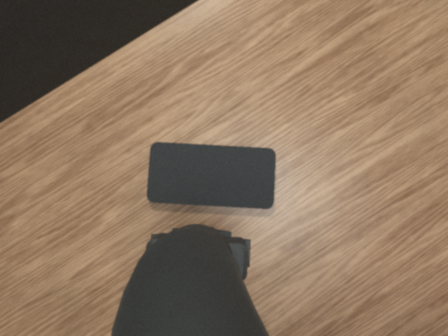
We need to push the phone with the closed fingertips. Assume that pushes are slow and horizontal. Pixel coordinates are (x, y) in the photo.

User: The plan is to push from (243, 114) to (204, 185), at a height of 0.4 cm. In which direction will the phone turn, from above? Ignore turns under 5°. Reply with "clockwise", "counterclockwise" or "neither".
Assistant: neither
